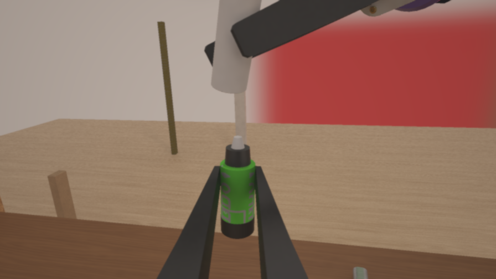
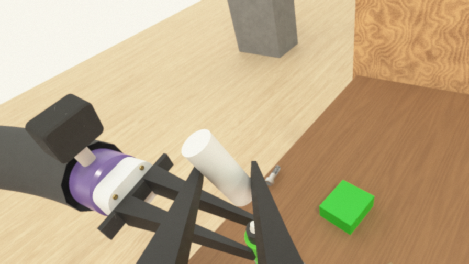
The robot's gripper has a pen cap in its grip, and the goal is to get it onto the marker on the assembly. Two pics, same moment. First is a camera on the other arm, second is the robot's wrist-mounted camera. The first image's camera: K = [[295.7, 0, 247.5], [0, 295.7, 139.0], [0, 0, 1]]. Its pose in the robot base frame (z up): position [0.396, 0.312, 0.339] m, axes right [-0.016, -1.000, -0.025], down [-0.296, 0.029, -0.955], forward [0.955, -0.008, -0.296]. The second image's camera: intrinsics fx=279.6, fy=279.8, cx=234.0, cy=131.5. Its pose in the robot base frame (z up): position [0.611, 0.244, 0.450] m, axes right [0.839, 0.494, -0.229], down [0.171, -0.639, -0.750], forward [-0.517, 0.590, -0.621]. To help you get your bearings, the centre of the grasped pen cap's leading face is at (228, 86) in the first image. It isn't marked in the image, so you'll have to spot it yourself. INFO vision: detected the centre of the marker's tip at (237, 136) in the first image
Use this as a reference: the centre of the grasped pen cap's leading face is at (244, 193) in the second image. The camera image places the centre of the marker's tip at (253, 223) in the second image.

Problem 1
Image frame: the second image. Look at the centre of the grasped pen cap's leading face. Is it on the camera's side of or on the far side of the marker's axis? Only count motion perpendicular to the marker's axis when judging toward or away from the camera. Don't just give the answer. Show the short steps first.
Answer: The second image: leading end at (244, 193), marker at (253, 223)
The first image: leading end at (228, 86), marker at (237, 136)
Let g be the gap along the axis, d the offset away from the second image's camera, and s the offset to the right in the second image
s ≈ 1.5 mm
In the second image it looks 17.5 mm out along the axis: 0.53 g + 0.85 d - 0.01 s = 17.5
In the first image it looks 24.0 mm out along the axis: 0.96 g - 0.21 d + 0.2 s = 24.0
Solving: g = 25.7 mm, d = 4.6 mm
Answer: far side
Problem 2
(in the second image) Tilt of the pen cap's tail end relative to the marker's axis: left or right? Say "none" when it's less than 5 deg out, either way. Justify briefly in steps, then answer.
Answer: Leading end at (244, 193)
30 mm back along its center line: (215, 163)
If it were straight, that would be at (230, 158)
The difference has a component of 15.8 px left
At about 1.95 px/mm, that's 15.8 / 1.95 = 8.1 mm
Its tail end leans asin(8.1 / 30) = 16° that way, so its leading end points right
Answer: left
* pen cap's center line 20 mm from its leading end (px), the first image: (234, 44)
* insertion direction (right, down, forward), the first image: [-0.01, 0.95, 0.30]
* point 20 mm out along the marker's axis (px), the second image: (246, 206)
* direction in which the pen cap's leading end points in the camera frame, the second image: [0.51, 0.64, 0.57]
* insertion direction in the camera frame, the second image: [0.25, 0.73, 0.64]
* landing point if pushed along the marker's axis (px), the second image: (253, 216)
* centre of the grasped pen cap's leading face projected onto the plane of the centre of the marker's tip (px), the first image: (229, 138)
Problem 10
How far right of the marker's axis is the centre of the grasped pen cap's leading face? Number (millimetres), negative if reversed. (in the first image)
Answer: -4.4
